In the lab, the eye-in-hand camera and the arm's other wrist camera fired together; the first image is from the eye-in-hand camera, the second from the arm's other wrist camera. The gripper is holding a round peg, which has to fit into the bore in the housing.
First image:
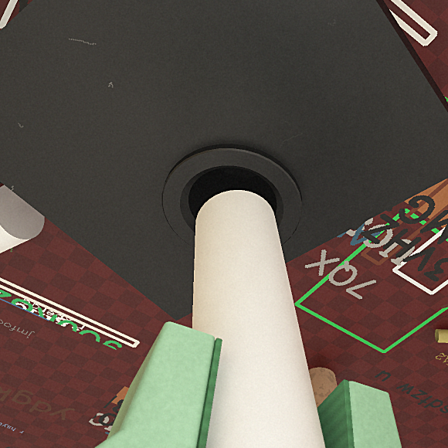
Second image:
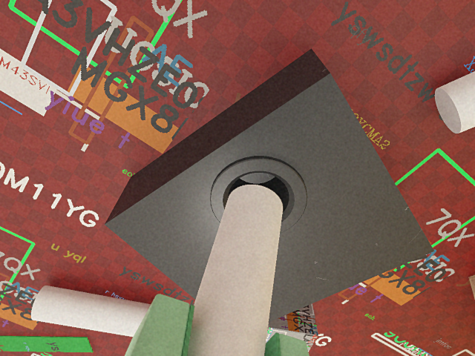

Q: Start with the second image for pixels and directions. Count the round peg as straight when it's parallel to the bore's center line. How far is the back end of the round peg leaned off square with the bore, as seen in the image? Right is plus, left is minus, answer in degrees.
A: -9.9°

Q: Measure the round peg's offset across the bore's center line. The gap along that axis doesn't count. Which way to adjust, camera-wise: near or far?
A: Far.

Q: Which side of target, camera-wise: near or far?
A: Near.

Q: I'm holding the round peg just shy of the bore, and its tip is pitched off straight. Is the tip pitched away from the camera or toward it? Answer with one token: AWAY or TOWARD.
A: TOWARD

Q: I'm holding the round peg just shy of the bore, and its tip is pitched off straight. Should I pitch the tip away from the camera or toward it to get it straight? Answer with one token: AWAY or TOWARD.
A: AWAY

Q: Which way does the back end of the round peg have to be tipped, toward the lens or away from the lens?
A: Toward the lens

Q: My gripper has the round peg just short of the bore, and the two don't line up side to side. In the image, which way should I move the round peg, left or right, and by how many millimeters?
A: Right, 1.5 mm

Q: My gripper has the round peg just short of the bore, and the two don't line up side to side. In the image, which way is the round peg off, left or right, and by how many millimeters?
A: Left, 1.5 mm
